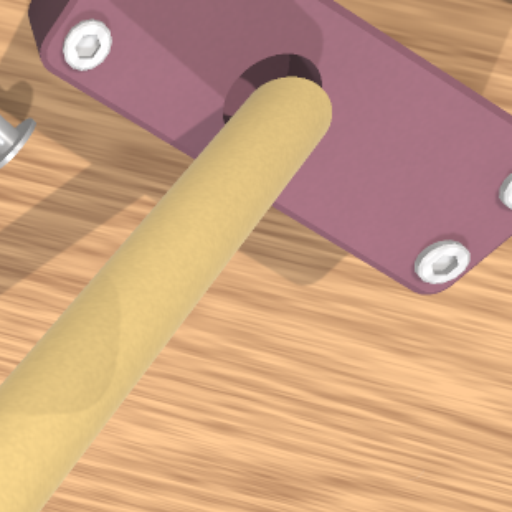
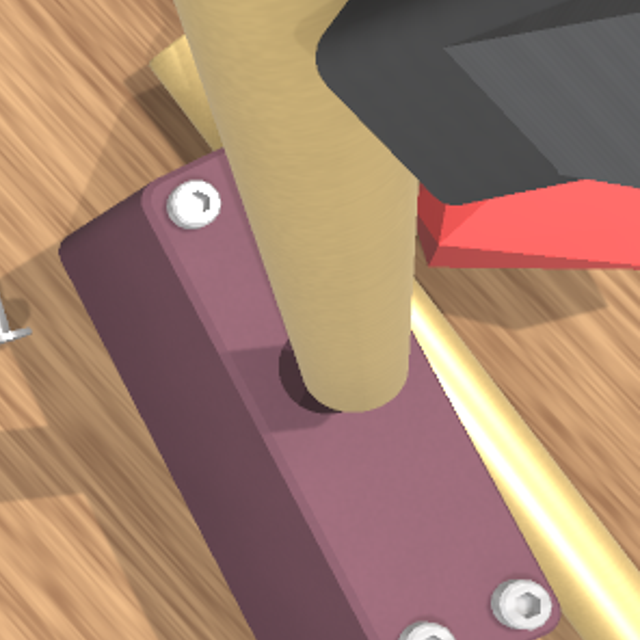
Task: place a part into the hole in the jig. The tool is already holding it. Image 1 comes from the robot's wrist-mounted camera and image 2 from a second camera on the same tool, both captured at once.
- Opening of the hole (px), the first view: (271, 100)
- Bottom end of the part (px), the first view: (284, 117)
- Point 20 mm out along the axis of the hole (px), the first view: (314, 142)
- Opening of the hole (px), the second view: (326, 368)
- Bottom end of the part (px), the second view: (354, 369)
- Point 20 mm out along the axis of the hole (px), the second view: (427, 349)
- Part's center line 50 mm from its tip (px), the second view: (338, 261)
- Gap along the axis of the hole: 6.2 mm
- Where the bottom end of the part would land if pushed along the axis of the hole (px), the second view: (325, 374)
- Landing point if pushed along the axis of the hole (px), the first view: (272, 105)
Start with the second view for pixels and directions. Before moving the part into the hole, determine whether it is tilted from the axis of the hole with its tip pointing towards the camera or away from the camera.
Away
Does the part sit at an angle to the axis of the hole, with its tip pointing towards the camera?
No
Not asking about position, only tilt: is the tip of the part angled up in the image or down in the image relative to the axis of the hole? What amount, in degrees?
Down, 12 deg
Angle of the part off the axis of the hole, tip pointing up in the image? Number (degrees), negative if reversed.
-12
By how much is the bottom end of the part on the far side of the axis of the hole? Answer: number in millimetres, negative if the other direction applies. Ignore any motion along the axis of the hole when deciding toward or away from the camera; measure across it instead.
-0.2
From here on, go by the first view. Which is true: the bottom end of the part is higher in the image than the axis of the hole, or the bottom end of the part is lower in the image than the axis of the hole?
Lower
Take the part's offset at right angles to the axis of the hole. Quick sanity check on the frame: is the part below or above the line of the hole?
Below
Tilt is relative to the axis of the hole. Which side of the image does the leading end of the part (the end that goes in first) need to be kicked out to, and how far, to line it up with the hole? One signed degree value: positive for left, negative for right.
28°
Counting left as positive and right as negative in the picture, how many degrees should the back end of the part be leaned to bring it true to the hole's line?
-28°
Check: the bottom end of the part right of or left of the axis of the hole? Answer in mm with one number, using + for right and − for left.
0.4
